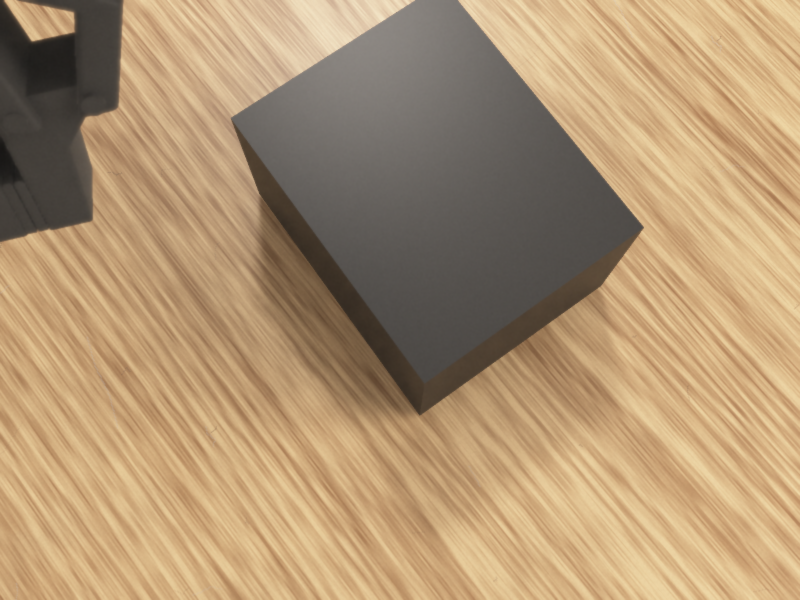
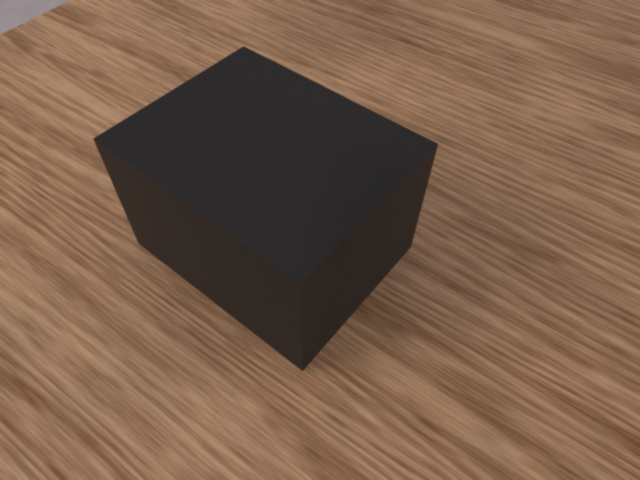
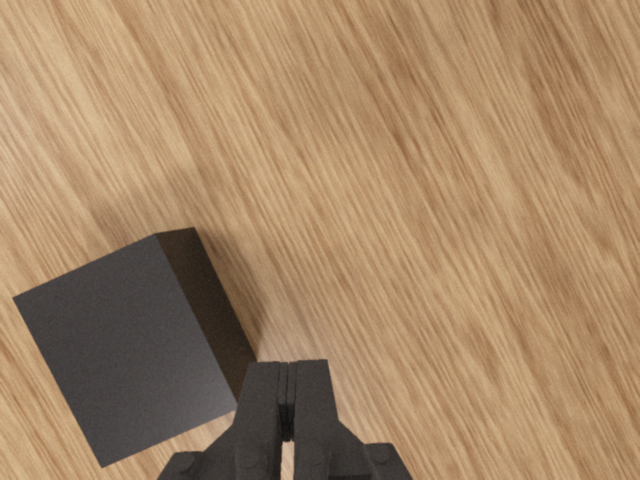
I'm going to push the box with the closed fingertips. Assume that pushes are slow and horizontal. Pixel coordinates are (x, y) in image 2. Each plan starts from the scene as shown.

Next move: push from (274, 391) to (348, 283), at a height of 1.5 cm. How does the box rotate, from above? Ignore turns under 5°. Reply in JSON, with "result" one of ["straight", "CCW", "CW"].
{"result": "CCW"}

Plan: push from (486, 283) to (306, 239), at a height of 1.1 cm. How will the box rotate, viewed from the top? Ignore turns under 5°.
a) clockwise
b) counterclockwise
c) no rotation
c

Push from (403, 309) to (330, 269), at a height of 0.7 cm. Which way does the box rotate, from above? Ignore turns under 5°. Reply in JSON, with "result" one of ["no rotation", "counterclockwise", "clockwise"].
{"result": "no rotation"}
